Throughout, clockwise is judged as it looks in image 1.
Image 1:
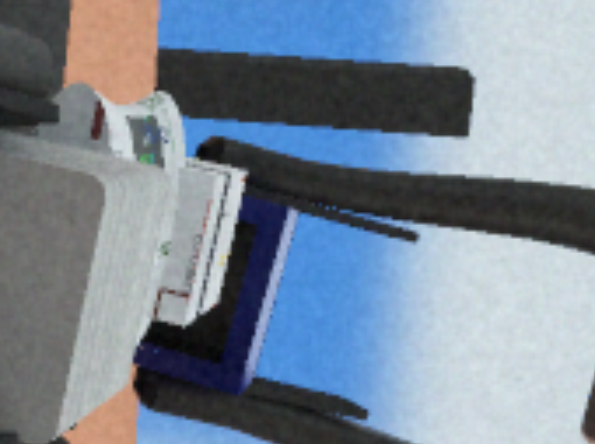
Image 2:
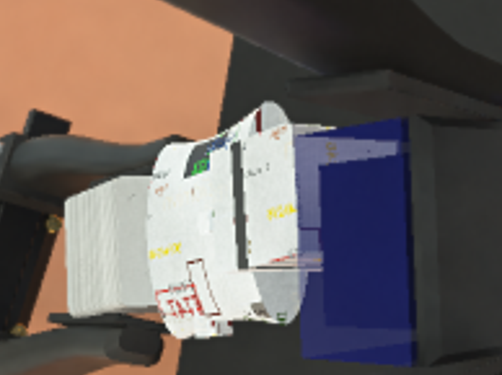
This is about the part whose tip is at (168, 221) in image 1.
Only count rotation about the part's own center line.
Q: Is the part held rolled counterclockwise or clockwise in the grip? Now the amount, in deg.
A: clockwise, 17°

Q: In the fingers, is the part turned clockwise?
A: yes

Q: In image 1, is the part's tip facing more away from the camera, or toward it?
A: away
